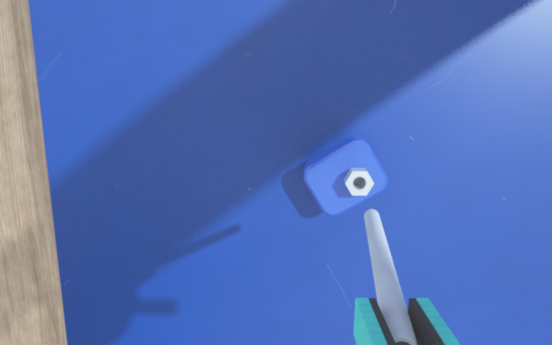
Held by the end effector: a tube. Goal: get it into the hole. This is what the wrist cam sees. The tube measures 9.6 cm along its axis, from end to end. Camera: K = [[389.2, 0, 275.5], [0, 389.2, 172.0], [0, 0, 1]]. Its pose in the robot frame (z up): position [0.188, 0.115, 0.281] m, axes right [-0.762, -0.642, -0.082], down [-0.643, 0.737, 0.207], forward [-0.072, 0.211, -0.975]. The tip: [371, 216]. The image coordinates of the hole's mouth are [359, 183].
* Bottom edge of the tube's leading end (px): [371, 223]
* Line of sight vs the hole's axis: 15°
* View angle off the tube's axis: 17°
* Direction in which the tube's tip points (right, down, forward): [0.17, -0.17, 0.97]
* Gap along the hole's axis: 77 mm
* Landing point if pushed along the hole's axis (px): [352, 177]
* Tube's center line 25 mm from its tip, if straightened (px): [382, 237]
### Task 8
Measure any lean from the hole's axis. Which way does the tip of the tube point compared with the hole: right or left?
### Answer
Right
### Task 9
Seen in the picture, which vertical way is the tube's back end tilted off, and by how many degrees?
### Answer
Up, 2°
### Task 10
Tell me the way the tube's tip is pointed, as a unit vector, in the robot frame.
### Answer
[-0.09, -0.04, -1.00]
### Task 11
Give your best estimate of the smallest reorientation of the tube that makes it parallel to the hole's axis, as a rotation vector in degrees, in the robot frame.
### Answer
[2, -5, 0]
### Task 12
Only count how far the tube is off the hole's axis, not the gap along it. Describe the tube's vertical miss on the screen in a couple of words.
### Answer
Too far up
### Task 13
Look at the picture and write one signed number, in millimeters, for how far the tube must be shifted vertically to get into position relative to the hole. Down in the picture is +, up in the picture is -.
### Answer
+4 mm
